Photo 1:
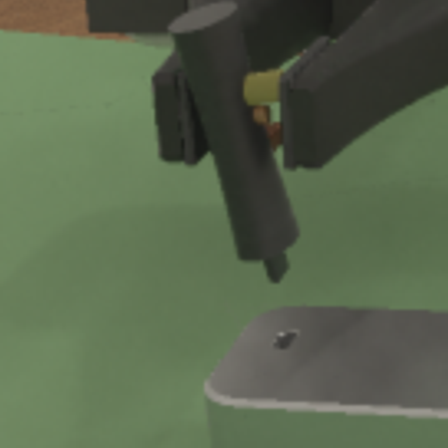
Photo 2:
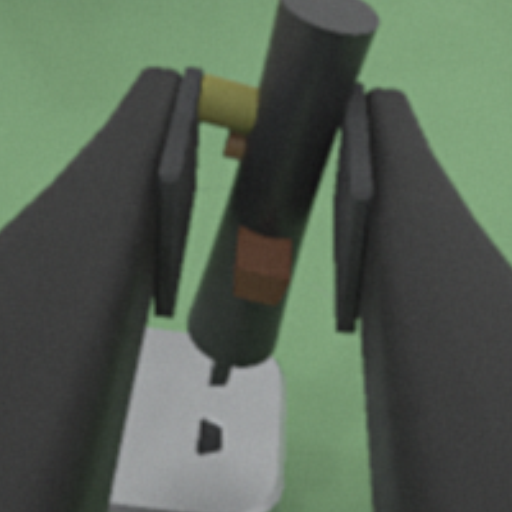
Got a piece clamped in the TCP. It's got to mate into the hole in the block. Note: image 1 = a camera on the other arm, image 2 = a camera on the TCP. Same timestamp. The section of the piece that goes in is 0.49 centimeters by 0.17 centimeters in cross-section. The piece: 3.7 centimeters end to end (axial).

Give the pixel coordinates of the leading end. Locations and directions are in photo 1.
(278, 275)
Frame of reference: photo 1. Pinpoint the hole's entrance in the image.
(284, 339)
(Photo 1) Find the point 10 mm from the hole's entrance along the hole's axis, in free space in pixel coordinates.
(277, 271)
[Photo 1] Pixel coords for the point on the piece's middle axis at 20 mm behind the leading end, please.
(238, 138)
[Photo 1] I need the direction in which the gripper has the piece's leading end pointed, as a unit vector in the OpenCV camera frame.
[0.22, 0.92, 0.34]
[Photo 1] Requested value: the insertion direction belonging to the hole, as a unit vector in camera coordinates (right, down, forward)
[0.05, 0.94, 0.32]
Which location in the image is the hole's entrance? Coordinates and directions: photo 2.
(210, 436)
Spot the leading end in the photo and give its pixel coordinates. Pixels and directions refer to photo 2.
(218, 373)
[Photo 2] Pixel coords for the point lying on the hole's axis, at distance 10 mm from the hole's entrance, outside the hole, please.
(217, 355)
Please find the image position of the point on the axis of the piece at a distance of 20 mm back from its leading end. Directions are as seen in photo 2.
(275, 186)
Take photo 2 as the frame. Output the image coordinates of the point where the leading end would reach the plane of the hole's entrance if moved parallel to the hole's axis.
(212, 444)
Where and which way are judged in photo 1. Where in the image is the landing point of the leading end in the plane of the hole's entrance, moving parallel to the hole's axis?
(284, 335)
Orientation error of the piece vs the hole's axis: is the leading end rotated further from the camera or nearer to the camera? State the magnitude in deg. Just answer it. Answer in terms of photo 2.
Nearer, 3 degrees
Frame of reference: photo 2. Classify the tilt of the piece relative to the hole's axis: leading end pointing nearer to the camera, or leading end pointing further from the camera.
Nearer
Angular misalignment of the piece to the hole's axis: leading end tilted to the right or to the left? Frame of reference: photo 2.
Left
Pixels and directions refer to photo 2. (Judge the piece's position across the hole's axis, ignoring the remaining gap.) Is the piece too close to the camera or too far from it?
Too close
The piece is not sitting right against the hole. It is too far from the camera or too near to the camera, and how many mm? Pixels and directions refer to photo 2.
Too near to the camera, by 1.2 mm.
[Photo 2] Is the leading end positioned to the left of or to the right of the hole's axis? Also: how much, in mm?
Right, 0.3 mm
